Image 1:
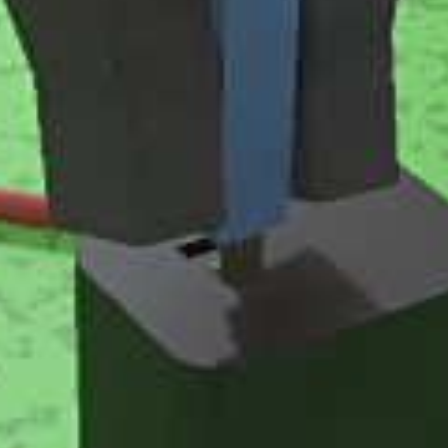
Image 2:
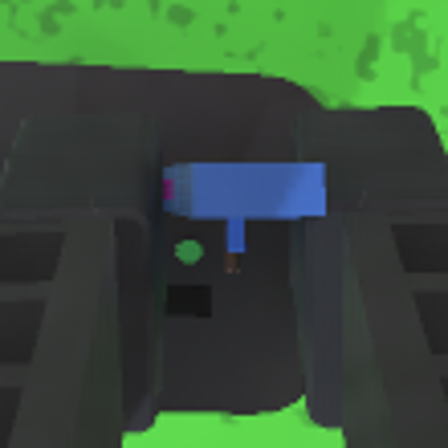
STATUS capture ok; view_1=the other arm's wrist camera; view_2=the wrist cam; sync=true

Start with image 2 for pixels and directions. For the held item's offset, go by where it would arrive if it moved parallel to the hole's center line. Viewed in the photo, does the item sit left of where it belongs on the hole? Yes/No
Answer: No
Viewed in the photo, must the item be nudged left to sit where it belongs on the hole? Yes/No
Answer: Yes
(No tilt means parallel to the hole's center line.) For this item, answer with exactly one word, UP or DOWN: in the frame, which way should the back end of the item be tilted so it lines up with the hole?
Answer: UP
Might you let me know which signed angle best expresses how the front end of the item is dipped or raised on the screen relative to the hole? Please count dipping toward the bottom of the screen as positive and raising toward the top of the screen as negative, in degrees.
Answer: -2°
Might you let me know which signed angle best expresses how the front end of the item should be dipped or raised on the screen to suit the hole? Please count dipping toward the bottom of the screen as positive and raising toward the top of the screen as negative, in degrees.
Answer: +2°
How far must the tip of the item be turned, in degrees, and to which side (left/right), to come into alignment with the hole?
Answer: 2 degrees, left
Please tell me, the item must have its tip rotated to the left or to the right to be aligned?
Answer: To the left.
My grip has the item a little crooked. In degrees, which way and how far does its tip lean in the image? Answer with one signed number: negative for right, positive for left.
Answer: -2°
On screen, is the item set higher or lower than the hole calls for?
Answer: higher
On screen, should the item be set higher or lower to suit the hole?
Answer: lower
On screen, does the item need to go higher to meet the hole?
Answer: No
